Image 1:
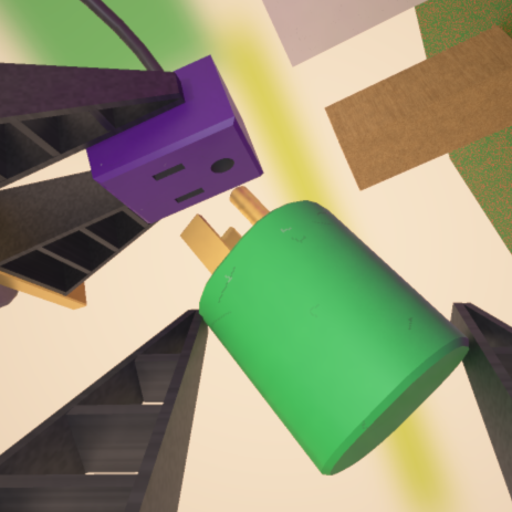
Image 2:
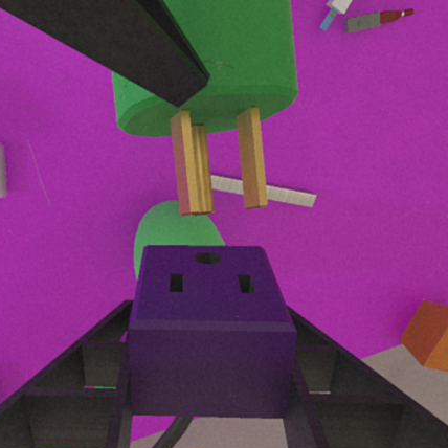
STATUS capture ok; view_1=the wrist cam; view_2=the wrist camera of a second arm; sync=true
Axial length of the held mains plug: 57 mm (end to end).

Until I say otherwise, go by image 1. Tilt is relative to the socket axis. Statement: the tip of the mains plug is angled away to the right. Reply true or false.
false
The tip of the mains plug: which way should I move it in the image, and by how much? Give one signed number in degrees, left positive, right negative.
-19°
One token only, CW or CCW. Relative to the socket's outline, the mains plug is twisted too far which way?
CCW
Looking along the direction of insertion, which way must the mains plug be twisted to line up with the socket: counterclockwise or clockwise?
clockwise
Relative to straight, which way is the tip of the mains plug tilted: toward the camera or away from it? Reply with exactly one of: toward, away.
away
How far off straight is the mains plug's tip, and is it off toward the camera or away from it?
11°, away from the camera
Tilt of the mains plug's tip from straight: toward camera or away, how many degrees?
Away, 11°
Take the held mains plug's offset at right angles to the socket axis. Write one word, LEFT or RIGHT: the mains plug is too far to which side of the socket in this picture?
RIGHT
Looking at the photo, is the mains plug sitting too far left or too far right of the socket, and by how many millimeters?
Too far right, 2 mm
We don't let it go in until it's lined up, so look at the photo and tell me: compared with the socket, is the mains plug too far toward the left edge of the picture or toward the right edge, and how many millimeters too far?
Toward the right edge, 2 mm
